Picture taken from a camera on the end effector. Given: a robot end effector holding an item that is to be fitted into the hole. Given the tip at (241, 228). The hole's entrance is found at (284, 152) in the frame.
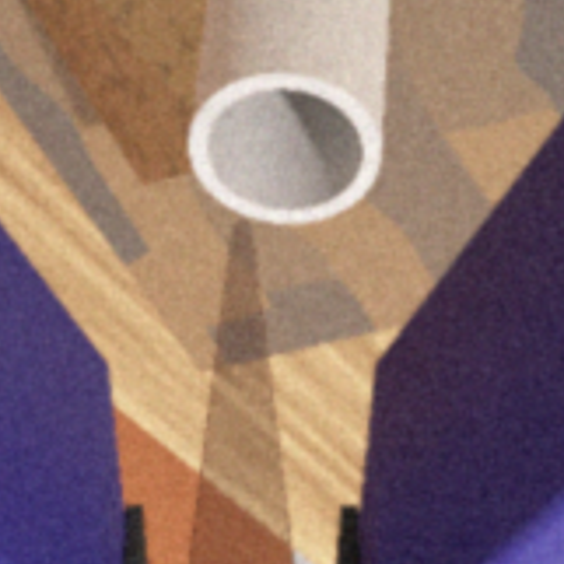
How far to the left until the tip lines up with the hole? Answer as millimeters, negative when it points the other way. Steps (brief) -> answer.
Tip at (241, 228), hole at (284, 152)
Gap along the axis ≈ 7.5 mm
Pushed straight in, it lands at (248, 165)
Its miss has a component of 34.8 px to the left
Scale that way ≈ 11.28 px/mm
Offset = 34.8 / 11.28 = 3.1 mm
Answer: -3.1
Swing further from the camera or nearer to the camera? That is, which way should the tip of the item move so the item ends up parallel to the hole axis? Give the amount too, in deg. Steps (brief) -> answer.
Tip at (241, 228)
30 mm back along its center line: (241, 499)
If it were straight, that would be at (211, 517)
The difference has a component of 18.6 px nearer to the camera
At about 7.23 px/mm, that's 18.6 / 7.23 = 2.6 mm
Its rear end leans asin(2.6 / 30) = 5° that way, so its tip points further from the camera
Answer: Nearer, 5°
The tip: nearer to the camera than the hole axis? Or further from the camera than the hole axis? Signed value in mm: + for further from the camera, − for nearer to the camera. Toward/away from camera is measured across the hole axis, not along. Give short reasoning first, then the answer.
Tip at (241, 228), hole at (284, 152)
Gap along the axis ≈ 7.5 mm
Pushed straight in, it lands at (248, 165)
Its miss has a component of 17.3 px further from the camera
Scale that way ≈ 8.66 px/mm
Offset = 17.3 / 8.66 = 2.0 mm
Answer: 2.0
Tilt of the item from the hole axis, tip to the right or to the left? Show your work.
Tip at (241, 228)
30 mm back along its center line: (241, 499)
If it were straight, that would be at (211, 517)
The difference has a component of 28.7 px to the right
At about 12.88 px/mm, that's 28.7 / 12.88 = 2.2 mm
Its rear end leans asin(2.2 / 30) = 4° that way, so its tip points to the left
Answer: Left
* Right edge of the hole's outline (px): (363, 160)
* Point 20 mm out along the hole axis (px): (268, 330)
